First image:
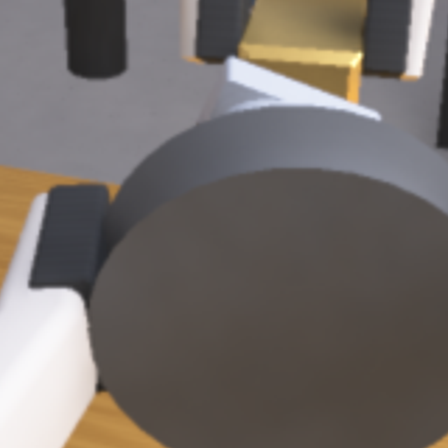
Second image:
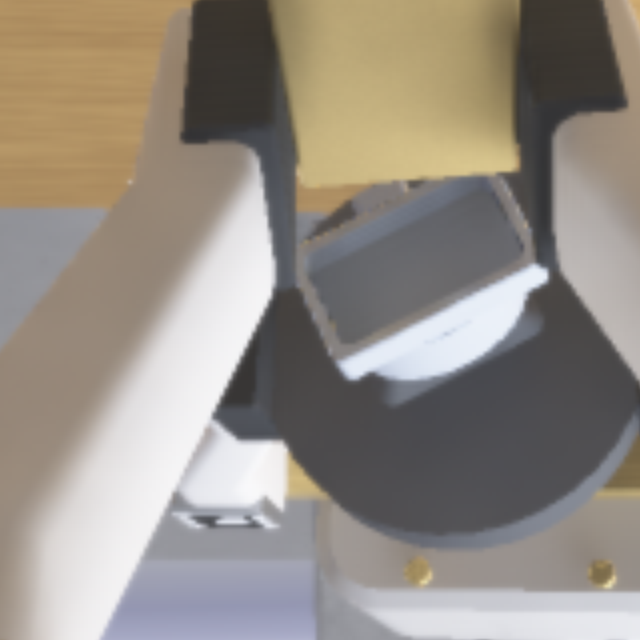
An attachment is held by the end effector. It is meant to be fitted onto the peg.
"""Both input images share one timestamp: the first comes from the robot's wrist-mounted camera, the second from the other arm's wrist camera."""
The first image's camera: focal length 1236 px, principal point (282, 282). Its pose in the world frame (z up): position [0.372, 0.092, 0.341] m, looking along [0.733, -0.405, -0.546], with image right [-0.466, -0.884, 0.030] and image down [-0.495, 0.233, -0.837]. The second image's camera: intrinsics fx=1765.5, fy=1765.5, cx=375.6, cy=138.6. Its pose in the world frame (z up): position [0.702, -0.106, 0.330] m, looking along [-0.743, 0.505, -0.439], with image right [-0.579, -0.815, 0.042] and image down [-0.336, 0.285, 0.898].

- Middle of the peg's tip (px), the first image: (297, 80)
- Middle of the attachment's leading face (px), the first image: (286, 123)
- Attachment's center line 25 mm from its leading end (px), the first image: (291, 207)
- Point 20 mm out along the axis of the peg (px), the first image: (289, 116)
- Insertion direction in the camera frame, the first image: [0.08, -0.46, 0.89]
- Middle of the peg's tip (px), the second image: (405, 145)
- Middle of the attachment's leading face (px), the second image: (412, 256)
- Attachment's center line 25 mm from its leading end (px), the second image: (438, 311)
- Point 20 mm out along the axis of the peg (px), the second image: (412, 234)
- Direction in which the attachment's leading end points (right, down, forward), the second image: [-0.16, -0.36, -0.92]
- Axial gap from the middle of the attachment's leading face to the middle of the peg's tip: 24.8 mm
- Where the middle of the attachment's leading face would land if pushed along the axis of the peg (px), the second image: (404, 149)
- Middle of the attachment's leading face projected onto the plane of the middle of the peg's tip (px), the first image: (296, 77)
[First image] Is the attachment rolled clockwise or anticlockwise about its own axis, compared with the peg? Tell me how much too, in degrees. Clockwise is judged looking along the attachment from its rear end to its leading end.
21 deg clockwise
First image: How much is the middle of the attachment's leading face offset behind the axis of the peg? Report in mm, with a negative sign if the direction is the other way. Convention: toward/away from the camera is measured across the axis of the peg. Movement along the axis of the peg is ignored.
-0.4
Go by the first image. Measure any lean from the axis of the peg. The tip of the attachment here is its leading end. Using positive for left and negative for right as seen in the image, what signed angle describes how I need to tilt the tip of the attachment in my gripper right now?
-8°
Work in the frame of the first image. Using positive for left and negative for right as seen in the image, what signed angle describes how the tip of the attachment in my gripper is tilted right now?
8°
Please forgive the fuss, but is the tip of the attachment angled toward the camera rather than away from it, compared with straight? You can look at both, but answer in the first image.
Yes
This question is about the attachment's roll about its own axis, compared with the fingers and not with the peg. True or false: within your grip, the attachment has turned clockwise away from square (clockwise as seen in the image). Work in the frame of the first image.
True
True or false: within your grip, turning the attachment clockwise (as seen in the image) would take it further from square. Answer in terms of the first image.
True
